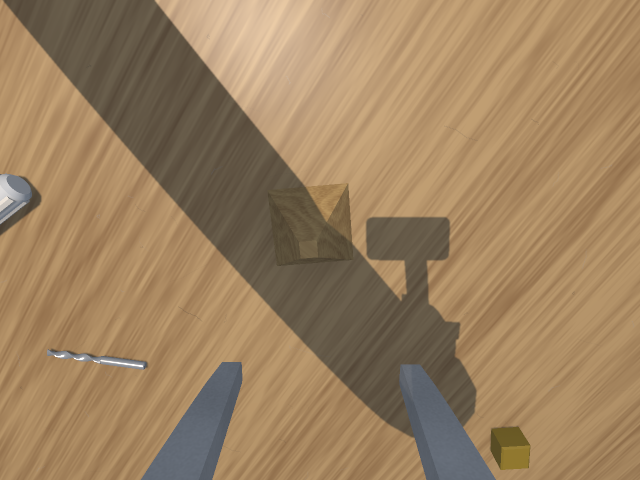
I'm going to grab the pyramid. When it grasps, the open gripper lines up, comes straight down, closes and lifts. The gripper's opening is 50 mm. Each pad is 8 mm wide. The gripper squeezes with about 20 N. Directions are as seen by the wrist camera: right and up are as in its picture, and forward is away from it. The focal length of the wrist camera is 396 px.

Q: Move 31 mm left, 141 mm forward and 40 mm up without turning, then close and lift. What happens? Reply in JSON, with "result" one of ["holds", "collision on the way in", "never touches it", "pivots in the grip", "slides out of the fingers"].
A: {"result": "collision on the way in"}

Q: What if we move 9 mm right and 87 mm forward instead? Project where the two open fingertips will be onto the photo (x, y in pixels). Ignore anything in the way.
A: (290, 317) and (383, 318)

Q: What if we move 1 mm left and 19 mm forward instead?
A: (249, 352) and (386, 354)

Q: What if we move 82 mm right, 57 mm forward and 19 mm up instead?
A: (445, 289) and (553, 290)

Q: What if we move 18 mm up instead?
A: (242, 314) and (399, 316)

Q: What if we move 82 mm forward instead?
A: (272, 318) and (368, 320)

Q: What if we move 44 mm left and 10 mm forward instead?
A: (118, 361) and (264, 363)

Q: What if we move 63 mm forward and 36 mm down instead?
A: (268, 402) and (373, 403)

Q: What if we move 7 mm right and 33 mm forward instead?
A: (276, 343) and (401, 345)
